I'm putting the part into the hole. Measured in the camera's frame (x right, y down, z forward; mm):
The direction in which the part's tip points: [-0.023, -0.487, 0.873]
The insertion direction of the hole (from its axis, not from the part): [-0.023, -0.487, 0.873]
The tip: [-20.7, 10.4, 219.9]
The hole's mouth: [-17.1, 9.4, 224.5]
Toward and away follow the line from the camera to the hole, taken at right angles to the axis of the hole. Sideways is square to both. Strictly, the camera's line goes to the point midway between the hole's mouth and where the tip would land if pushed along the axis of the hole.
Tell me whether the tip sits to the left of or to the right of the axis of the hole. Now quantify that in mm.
3.8 mm left
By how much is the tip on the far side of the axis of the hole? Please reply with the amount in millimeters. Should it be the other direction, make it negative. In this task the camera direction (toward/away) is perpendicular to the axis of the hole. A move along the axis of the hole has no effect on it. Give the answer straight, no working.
-0.9
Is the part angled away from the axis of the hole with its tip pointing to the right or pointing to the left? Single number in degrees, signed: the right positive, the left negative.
0
